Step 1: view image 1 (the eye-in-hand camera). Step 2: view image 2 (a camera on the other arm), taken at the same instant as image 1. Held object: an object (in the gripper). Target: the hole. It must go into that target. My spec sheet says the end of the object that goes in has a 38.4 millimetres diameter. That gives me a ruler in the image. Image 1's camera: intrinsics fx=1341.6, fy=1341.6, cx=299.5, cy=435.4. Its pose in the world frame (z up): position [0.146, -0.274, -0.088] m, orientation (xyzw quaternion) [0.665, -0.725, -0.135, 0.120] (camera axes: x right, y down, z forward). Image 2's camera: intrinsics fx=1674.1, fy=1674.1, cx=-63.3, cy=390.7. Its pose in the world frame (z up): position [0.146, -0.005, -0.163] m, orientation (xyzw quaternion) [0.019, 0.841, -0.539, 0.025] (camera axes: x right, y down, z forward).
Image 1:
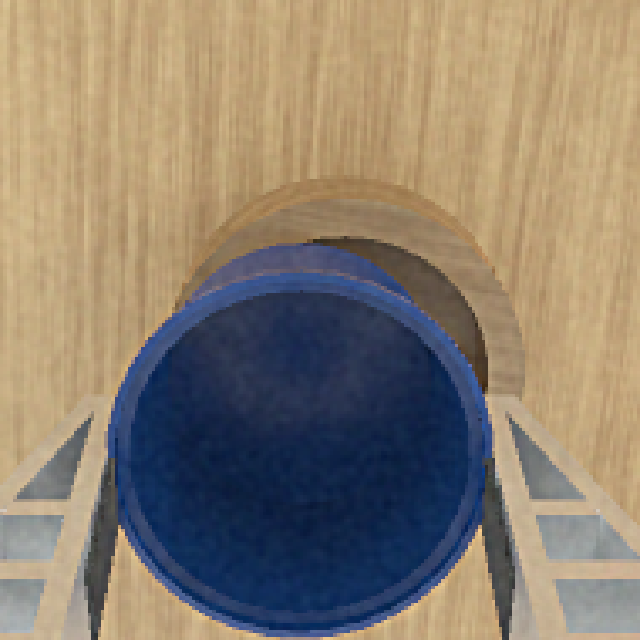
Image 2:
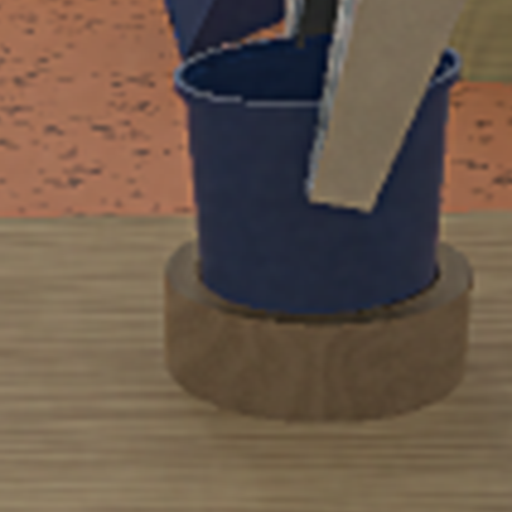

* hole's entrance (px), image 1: [342, 380]
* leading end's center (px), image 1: [300, 379]
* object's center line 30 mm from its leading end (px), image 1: [300, 450]
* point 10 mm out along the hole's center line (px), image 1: [344, 403]
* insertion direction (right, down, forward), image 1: [0.01, -0.36, 0.93]
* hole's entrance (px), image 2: [316, 267]
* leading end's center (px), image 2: [316, 270]
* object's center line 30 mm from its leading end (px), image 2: [315, 94]
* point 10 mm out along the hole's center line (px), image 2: [318, 211]
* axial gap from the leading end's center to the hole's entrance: 1.8 mm
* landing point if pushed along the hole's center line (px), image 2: [316, 280]
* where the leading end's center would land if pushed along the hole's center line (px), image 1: [300, 375]

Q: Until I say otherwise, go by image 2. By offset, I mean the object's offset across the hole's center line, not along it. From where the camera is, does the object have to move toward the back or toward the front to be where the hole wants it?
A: back

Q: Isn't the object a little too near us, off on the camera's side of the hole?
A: Yes

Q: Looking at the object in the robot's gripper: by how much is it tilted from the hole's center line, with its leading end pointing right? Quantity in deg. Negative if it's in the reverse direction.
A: 2

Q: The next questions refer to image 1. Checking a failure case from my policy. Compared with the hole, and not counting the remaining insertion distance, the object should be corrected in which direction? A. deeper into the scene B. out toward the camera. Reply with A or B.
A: A

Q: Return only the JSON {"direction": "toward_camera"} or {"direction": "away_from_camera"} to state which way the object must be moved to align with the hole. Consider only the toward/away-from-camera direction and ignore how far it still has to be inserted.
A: {"direction": "away_from_camera"}
